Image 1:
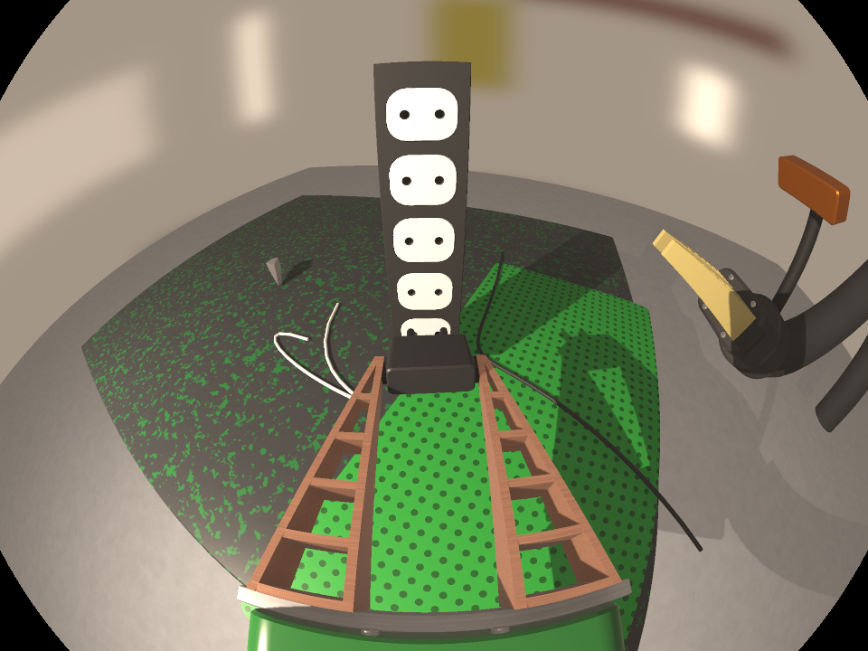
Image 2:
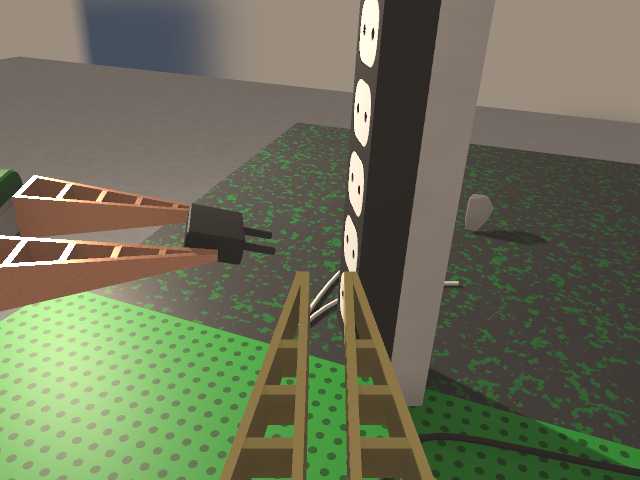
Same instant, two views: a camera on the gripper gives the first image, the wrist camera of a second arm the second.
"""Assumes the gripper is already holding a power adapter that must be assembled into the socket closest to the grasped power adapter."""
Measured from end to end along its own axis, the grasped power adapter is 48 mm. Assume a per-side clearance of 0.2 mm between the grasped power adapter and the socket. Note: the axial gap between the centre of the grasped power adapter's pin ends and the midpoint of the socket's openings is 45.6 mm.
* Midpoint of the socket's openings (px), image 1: (425, 292)
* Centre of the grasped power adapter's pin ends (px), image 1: (427, 330)
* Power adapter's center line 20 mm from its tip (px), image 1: (428, 348)
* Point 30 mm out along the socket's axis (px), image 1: (424, 319)
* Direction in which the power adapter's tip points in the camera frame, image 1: [-0.06, -0.45, 0.89]
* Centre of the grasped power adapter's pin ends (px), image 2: (272, 243)
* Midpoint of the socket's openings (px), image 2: (350, 246)
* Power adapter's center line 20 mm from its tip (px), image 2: (238, 237)
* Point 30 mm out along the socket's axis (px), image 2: (299, 247)
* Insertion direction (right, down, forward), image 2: [0.99, -0.02, 0.15]
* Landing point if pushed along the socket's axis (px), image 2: (351, 241)
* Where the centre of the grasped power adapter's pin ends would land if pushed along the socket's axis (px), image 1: (426, 287)

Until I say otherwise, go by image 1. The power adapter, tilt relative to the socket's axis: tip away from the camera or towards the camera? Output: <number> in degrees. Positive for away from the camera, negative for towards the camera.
13

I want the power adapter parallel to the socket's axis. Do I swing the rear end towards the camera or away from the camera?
Away

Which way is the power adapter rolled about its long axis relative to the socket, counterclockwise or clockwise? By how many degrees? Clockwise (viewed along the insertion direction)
0°

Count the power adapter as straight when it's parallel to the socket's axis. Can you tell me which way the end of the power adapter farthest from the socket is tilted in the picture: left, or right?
Right

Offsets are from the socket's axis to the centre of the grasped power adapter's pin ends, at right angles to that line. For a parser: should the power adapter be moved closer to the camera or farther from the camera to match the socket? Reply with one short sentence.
It should be moved farther from the camera.

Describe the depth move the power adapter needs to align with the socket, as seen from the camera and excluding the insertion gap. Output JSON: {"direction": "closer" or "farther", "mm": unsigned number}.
{"direction": "farther", "mm": 4.0}
